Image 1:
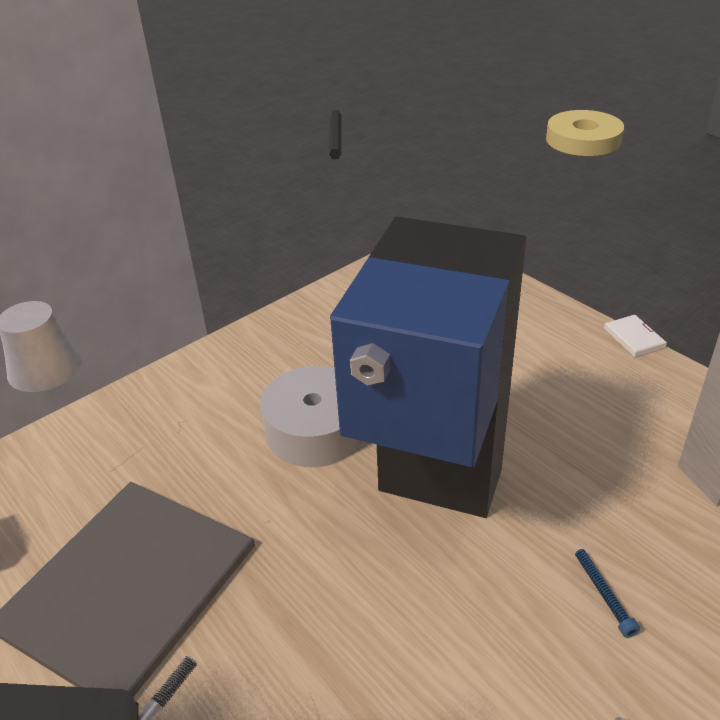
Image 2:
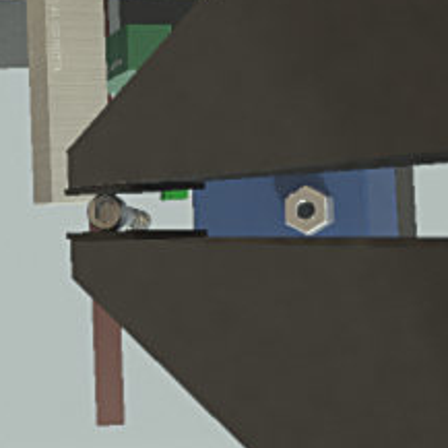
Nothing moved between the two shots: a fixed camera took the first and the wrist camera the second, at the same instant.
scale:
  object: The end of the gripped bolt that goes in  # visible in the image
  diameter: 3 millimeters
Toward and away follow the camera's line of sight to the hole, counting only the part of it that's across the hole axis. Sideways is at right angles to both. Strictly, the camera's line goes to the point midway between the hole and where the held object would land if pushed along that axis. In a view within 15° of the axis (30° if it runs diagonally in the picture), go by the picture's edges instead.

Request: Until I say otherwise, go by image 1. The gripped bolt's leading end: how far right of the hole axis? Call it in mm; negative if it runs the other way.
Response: -2.5
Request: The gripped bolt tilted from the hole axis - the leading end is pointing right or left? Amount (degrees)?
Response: 10° right
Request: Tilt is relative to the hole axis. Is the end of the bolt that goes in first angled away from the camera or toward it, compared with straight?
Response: toward
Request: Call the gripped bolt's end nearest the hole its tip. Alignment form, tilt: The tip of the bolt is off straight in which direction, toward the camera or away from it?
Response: The tip is off straight by 9° toward the camera.
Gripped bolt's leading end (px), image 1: (191, 660)
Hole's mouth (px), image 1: (366, 371)
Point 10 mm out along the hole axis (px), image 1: (353, 395)
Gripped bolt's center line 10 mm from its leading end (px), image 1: (155, 705)
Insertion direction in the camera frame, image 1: [0.35, -0.61, 0.71]
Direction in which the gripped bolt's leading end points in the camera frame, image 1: [0.54, -0.61, 0.58]
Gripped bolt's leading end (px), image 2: (141, 220)
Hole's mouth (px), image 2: (305, 210)
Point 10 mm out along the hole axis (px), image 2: (291, 210)
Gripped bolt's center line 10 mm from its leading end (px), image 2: (123, 216)
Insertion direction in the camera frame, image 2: [0.51, 0.02, 0.86]
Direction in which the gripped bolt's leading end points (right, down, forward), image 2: [0.32, 0.11, 0.94]
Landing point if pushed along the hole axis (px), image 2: (317, 210)
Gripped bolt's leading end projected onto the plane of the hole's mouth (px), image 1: (357, 368)
